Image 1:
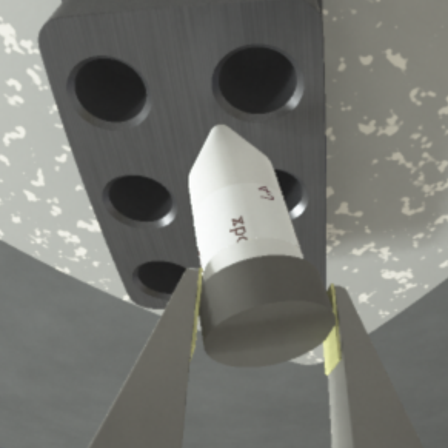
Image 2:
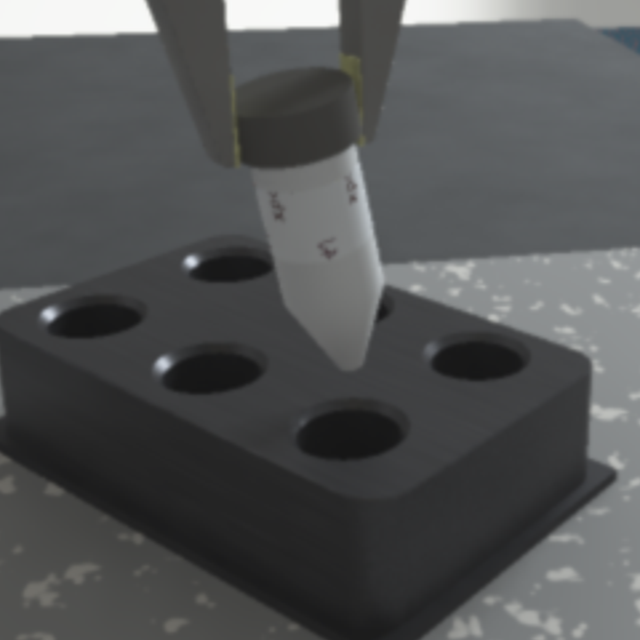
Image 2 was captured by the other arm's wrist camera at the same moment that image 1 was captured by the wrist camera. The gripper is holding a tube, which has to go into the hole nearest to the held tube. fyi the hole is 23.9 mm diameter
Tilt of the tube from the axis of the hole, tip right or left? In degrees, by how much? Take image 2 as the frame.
Right, 10°
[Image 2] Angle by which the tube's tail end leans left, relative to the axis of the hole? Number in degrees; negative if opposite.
10
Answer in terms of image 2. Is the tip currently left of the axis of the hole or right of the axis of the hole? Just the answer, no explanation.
Right
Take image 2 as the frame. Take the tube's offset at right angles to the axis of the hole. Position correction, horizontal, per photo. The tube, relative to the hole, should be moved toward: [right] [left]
Left
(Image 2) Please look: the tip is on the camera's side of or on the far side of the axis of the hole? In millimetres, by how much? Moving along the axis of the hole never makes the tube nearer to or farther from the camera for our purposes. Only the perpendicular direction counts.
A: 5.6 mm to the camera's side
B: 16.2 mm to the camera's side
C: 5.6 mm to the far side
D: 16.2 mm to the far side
D
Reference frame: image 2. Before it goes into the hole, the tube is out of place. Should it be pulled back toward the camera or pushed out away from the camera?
Pulled back
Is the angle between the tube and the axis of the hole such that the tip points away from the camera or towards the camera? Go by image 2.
Away
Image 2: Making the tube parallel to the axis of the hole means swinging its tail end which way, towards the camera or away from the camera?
Away
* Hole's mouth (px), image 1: x=257, y=85
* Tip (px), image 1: x=220, y=132
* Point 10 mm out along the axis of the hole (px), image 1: x=257, y=103
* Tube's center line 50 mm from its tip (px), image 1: x=252, y=264
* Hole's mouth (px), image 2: x=348, y=427
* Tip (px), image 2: x=351, y=364
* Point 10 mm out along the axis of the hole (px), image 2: x=348, y=388
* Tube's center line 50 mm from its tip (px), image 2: x=307, y=175
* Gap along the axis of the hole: 7.8 mm
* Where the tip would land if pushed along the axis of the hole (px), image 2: x=351, y=393
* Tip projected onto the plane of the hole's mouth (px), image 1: x=222, y=117
